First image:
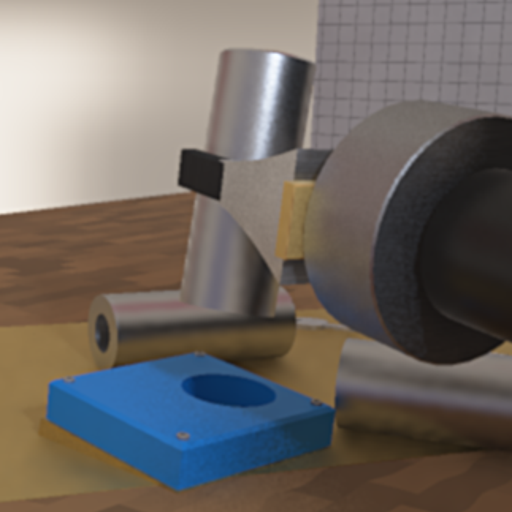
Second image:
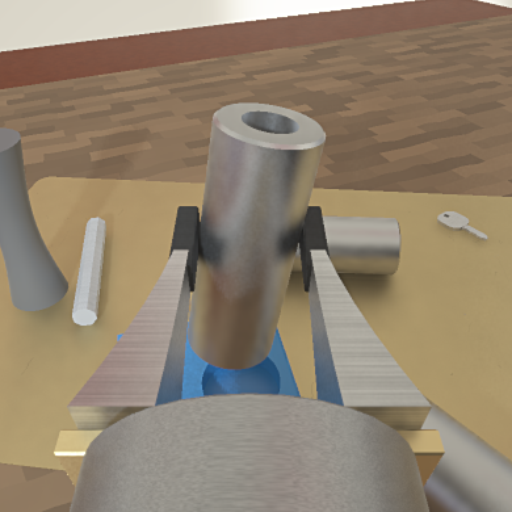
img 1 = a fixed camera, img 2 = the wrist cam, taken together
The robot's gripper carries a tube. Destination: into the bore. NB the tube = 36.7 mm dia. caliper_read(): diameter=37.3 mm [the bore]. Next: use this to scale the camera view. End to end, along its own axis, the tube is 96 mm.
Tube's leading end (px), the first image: (226, 308)
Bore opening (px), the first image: (228, 389)
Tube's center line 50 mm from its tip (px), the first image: (247, 179)
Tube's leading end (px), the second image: (230, 335)
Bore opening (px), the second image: (241, 380)
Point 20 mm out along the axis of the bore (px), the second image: (240, 356)
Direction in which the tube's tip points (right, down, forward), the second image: [-0.15, 0.82, 0.55]
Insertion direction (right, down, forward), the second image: [0.00, 0.74, 0.67]
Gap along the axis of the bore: 33.0 mm
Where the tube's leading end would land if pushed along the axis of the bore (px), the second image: (232, 377)
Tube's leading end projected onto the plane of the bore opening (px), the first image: (216, 389)
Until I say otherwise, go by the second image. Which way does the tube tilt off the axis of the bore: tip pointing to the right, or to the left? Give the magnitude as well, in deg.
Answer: Left, 9.3 deg
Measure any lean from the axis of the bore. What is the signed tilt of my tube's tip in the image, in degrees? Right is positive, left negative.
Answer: -9.3°
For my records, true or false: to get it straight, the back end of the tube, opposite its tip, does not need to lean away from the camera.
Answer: True
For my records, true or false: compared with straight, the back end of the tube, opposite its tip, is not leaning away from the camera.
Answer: False
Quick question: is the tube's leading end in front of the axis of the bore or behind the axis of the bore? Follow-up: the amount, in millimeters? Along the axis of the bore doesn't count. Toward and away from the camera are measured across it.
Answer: Behind, 1.9 mm
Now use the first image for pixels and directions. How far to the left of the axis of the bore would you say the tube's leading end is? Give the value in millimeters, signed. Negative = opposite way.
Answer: 4.5
